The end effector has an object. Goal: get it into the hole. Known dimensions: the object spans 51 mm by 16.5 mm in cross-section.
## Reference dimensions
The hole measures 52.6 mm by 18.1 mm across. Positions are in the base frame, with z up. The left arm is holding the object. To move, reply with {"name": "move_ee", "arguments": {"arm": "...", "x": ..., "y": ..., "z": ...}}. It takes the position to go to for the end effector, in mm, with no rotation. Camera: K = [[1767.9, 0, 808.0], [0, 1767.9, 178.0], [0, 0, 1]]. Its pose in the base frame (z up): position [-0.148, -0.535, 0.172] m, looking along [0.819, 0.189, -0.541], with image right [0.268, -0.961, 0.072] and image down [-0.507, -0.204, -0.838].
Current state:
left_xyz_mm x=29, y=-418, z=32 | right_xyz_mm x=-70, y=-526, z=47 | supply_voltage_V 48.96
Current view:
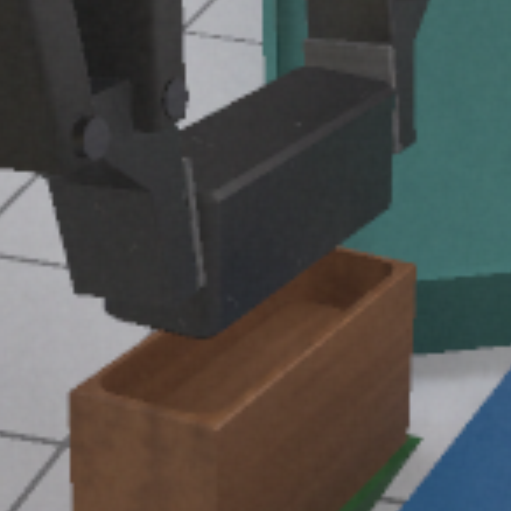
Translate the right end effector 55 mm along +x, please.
{"name": "move_ee", "arguments": {"arm": "right", "x": -15, "y": -526, "z": 47}}
